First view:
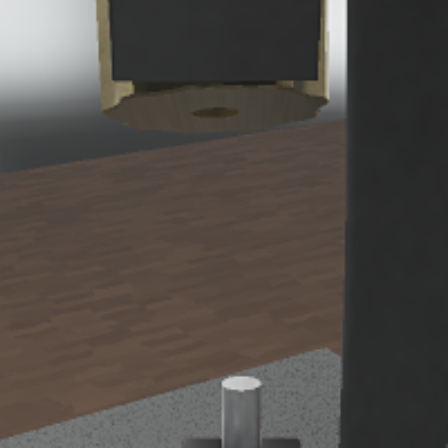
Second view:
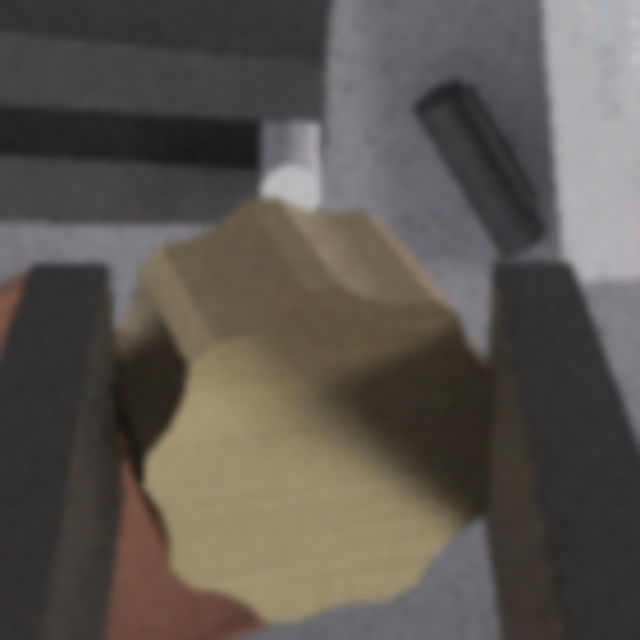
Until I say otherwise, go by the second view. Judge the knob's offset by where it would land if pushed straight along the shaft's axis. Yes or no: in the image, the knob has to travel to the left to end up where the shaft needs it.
No

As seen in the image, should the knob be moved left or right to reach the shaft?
Right

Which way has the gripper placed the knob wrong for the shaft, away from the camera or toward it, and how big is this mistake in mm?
Toward the camera, 2.9 mm.

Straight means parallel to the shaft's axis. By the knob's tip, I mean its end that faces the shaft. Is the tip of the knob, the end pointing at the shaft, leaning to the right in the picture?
No

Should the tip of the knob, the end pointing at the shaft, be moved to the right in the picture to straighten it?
Yes
